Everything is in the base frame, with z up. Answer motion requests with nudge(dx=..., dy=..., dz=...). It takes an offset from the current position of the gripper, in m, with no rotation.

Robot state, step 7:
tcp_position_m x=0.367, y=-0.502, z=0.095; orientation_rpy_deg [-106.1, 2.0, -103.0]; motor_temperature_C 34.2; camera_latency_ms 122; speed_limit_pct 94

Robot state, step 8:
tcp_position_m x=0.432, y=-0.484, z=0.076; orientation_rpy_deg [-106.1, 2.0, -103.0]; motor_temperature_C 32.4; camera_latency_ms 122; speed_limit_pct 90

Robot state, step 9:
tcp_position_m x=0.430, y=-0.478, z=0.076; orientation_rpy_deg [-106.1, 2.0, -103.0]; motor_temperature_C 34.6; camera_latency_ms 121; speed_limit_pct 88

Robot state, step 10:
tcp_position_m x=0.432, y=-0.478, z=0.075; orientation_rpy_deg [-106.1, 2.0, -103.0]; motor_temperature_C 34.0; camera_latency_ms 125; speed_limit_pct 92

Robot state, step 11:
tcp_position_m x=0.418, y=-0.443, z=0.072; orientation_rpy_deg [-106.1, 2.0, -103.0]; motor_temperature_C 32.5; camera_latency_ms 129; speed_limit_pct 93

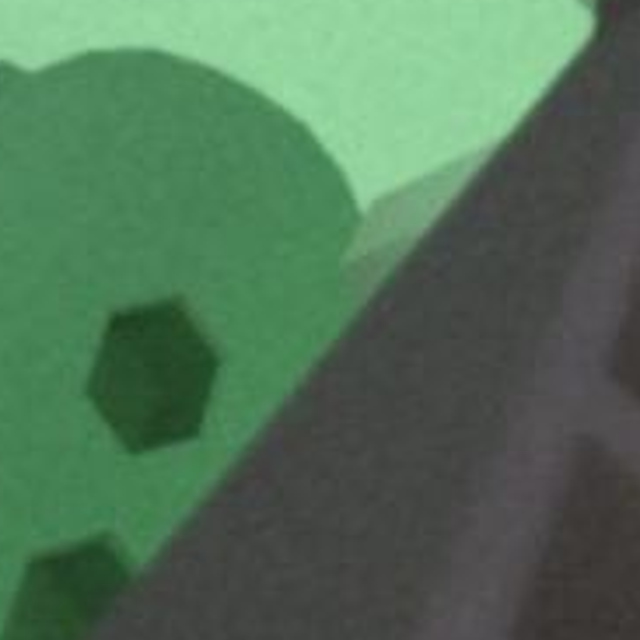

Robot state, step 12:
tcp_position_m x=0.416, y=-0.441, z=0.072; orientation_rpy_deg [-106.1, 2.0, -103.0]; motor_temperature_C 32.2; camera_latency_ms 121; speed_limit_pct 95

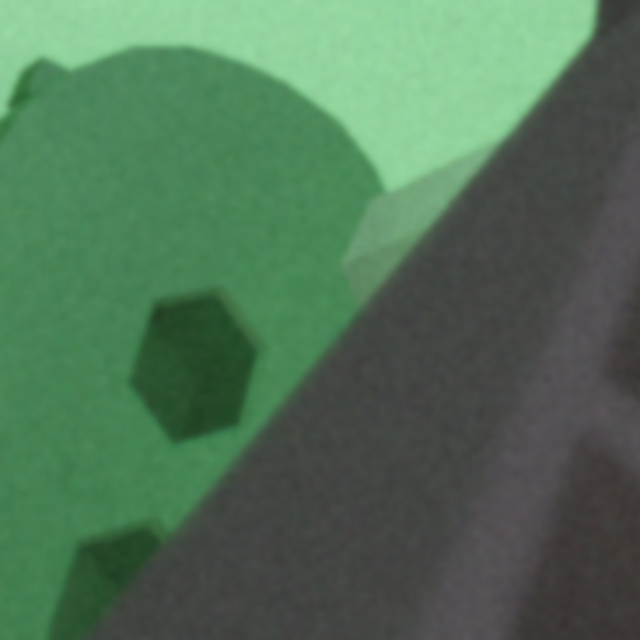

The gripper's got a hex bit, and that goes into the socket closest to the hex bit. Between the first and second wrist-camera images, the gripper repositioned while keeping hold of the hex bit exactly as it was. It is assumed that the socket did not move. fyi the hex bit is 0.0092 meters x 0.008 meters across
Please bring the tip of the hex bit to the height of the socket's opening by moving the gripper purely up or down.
nudge(dx=0.000, dy=0.000, dz=-0.020)
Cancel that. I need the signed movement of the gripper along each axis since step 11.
x=-0.002, y=0.002, z=0.000
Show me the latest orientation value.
[-106.1, 2.0, -103.0]
